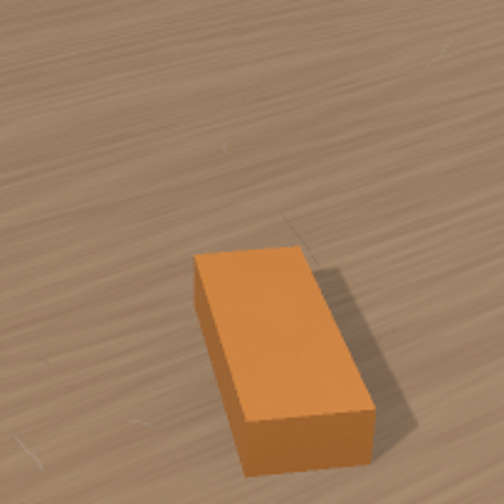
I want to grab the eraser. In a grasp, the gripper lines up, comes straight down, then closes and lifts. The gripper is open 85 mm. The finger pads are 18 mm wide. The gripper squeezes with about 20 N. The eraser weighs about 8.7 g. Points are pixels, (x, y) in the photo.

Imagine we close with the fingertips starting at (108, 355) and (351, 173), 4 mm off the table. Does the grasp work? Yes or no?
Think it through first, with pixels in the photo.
Way in: clear.
The fingers overlap it by 7 mm from their tips.
They meet a corner or a slope.
That's too steep for friction to hold.
Answer: No
